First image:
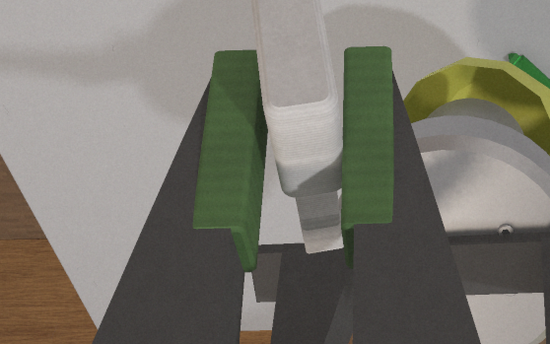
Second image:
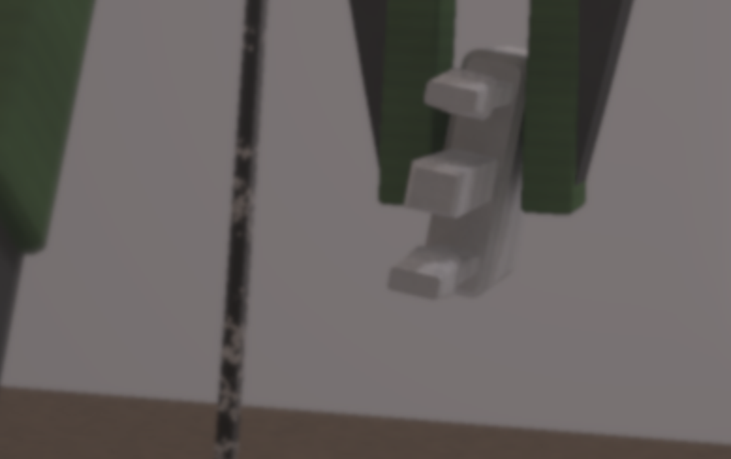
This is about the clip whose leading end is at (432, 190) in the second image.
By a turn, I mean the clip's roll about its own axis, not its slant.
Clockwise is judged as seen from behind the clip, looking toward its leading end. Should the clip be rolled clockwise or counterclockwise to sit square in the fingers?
Clockwise

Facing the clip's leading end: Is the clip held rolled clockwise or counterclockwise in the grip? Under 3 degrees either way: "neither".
Clockwise

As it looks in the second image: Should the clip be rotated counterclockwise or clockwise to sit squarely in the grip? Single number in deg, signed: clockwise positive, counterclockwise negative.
-9.0
